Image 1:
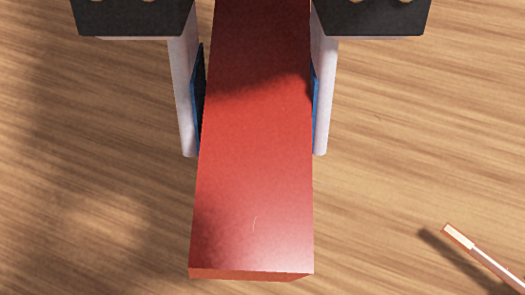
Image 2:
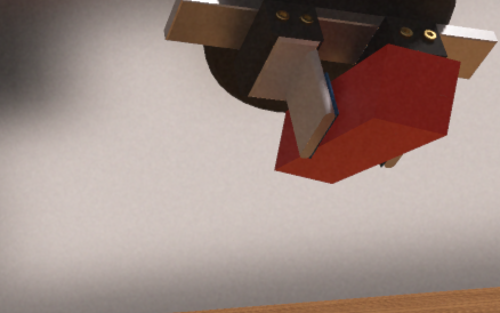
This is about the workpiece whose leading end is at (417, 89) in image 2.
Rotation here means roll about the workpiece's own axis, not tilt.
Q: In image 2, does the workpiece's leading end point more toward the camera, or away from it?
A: Toward
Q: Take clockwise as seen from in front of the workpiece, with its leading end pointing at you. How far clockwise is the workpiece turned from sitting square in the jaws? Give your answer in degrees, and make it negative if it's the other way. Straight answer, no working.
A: 7
